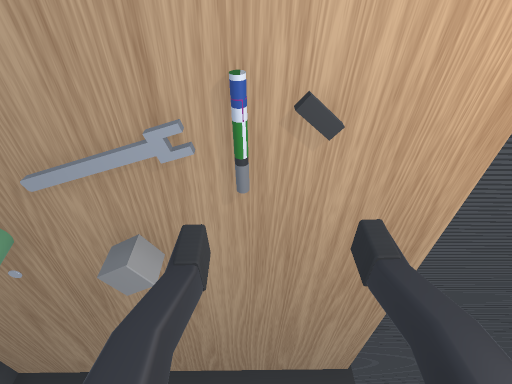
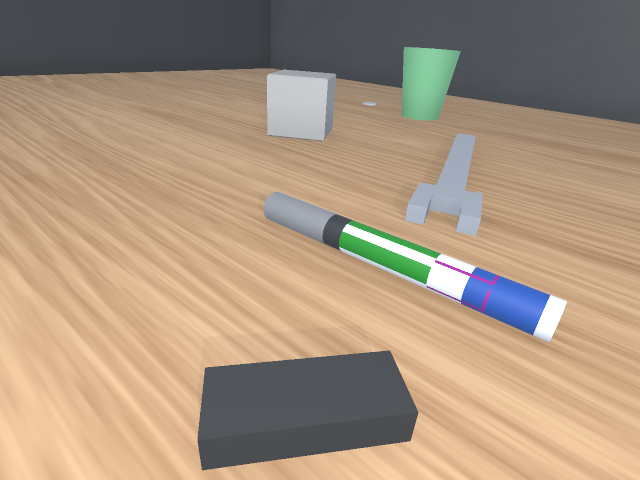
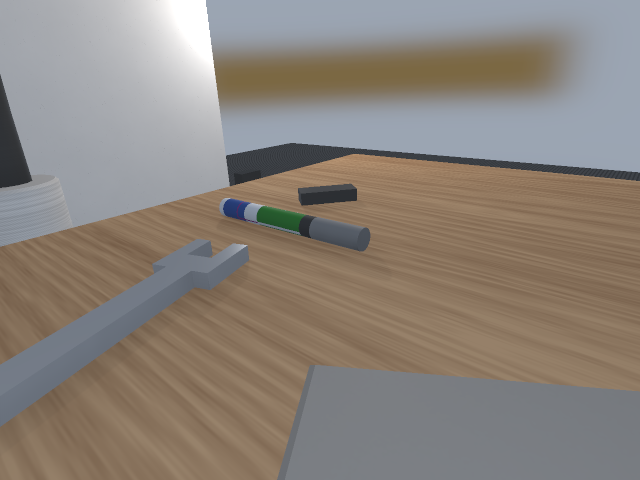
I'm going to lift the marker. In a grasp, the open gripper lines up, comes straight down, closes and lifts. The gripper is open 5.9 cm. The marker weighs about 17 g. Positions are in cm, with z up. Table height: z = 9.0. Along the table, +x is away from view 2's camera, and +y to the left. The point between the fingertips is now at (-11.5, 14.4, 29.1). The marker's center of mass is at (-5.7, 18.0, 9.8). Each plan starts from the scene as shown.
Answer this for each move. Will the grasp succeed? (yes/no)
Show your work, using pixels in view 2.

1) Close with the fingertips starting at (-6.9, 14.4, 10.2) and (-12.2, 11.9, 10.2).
Open fingertips: (474, 261) and (621, 359)
Their height above the table: 1.2 cm
Way in: a finger hits the marker at (457, 260).
Answer: no

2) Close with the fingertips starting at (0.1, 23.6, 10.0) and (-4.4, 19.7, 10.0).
Open fingertips: (273, 193) and (344, 232)
Their height above the table: 1.0 cm
Way in: a finger hits the marker at (348, 221).
Answer: no

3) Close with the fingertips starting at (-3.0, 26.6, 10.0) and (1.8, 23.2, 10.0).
Open fingertips: (206, 212) and (282, 183)
Their height above the table: 1.0 cm
Way in: clear.
Between the pads: nothing. They close 0.8 cm to the side of it.
Answer: no

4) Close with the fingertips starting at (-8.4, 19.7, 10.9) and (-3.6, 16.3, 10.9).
Open fingertips: (354, 260) and (416, 212)
Their height above the table: 1.9 cm
Way in: clear.
Between the pads: nothing. They close 0.3 cm short of it.
Answer: no
